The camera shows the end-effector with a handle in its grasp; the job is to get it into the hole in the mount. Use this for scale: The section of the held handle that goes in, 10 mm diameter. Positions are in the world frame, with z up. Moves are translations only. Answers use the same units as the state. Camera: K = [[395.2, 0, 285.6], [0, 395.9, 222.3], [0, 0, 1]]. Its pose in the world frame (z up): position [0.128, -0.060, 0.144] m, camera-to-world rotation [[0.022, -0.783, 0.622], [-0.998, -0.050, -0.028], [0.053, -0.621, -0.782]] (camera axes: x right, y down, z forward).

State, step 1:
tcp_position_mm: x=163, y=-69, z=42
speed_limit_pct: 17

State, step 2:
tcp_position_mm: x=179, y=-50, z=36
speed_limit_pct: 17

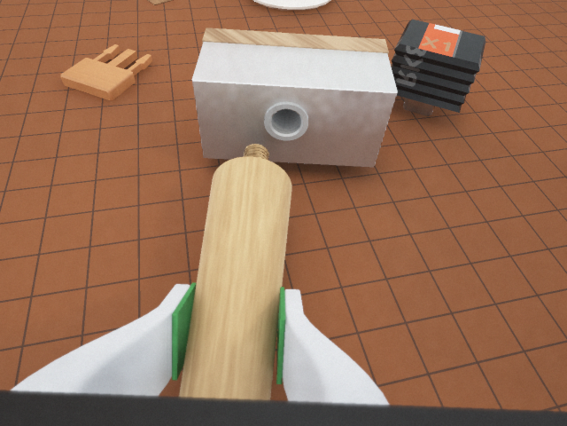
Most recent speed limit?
17%

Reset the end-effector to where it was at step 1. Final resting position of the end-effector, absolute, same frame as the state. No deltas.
x=163, y=-69, z=42

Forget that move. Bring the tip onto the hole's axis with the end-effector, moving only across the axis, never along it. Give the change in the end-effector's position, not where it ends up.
x=0, y=-11, z=12
